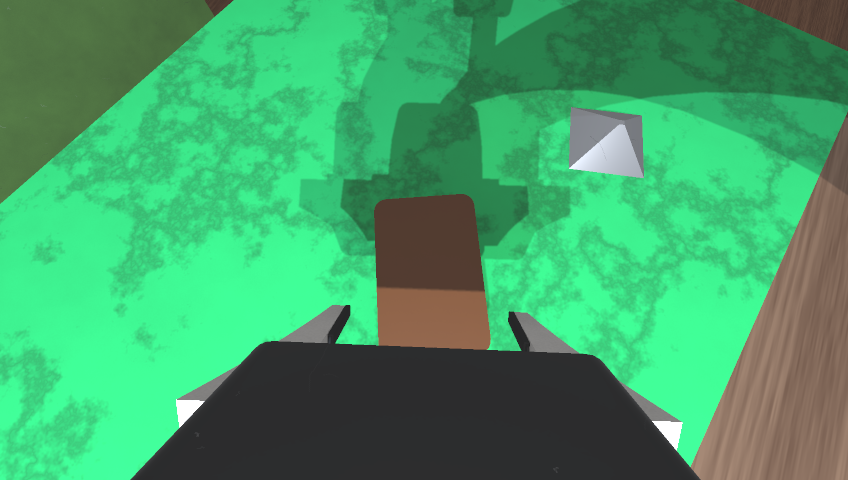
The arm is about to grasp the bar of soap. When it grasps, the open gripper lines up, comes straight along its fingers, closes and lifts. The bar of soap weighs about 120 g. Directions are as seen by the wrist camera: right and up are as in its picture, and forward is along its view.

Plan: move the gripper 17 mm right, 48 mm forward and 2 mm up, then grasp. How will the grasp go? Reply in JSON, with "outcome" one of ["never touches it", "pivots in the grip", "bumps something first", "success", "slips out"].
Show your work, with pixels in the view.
Open fingertips: (395, 290) and (518, 295)
Their height above the table: 12 mm
Way in: a finger hits the bar of soap at (391, 305).
Answer: {"outcome": "bumps something first"}

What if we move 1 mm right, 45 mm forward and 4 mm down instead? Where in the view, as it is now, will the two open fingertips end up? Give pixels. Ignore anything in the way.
(367, 302) and (492, 307)

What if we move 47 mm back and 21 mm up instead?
(322, 275) and (540, 283)
